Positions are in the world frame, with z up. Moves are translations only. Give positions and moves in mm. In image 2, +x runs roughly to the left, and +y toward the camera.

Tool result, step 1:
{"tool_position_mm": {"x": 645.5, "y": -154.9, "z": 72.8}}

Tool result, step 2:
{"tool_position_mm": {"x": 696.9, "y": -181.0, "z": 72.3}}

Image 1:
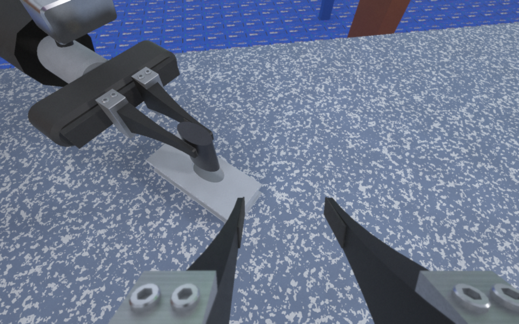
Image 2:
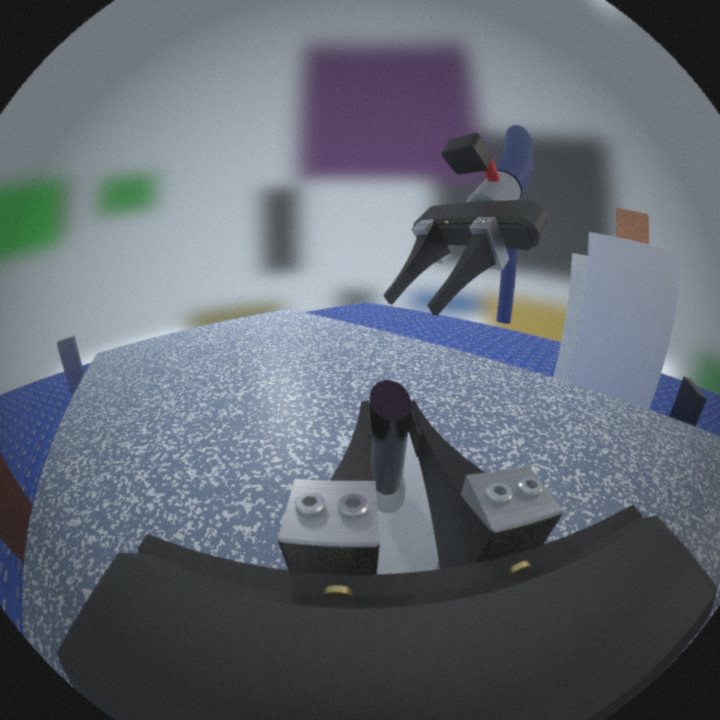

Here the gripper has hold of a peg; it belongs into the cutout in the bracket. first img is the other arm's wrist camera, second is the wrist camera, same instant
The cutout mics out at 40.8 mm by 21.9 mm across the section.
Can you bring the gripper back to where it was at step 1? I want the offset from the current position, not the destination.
{"x": -51.4, "y": 26.1, "z": 0.5}
